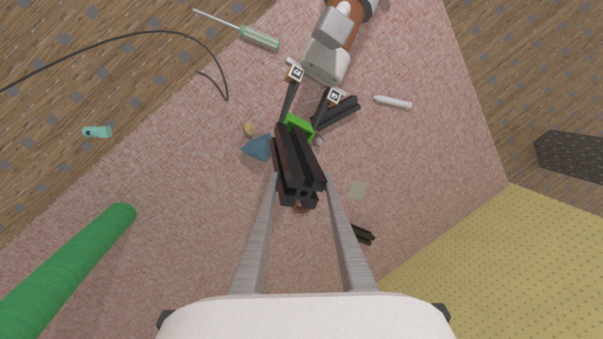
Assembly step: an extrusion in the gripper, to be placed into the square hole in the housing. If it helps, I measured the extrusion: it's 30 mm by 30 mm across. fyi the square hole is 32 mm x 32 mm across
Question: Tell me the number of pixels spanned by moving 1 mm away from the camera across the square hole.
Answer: 0.8
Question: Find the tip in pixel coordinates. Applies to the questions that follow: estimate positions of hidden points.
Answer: [285, 136]
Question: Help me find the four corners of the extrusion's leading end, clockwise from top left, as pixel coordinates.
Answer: [276, 121], [301, 127], [293, 149], [269, 145]
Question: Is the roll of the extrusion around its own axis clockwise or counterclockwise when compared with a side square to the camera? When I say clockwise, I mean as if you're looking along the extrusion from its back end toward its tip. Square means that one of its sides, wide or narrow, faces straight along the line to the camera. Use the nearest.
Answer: Clockwise
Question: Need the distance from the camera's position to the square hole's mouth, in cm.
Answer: 27.0 cm
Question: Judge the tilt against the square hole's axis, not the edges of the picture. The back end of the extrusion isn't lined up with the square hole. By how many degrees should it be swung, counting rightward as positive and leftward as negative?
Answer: -6°
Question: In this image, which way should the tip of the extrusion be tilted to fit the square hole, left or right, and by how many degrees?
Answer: Right, 6 degrees
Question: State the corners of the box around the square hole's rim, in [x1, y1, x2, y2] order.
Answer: [276, 122, 312, 155]
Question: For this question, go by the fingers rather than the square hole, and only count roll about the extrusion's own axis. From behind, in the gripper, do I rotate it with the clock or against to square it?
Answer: against
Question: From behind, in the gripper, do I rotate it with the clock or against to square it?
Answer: against
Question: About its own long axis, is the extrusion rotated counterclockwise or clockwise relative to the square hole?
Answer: Counterclockwise
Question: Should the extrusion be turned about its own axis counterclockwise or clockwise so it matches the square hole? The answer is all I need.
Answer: Clockwise
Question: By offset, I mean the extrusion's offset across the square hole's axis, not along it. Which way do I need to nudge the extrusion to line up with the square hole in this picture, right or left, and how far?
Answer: Right, 10 mm
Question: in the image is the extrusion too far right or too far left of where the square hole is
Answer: too far left
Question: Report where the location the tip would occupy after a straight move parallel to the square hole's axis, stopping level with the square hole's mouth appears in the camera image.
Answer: [285, 135]
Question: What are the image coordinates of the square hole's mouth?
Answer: [294, 139]
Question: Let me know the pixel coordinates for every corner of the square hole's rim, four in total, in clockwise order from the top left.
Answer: [288, 122], [312, 134], [299, 155], [276, 145]
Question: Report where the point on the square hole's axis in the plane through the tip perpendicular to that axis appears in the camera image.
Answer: [294, 140]
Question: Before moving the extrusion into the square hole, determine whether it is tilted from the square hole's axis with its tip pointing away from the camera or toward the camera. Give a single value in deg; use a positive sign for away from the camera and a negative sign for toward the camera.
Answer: -4
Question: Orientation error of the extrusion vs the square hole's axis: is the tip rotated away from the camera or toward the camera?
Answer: Toward
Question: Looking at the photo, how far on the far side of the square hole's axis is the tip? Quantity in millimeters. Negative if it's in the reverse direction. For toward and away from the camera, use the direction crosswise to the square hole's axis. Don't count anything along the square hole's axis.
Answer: -7
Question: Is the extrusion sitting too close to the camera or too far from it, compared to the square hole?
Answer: Too close
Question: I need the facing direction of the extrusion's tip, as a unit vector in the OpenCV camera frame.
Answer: [-0.20, -0.55, 0.81]
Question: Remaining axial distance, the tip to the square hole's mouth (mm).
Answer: Can't tell exactly from this far: roughly 0 to 25 mm. A closer look would settle it.
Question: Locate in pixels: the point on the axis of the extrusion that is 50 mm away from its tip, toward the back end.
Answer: [292, 158]
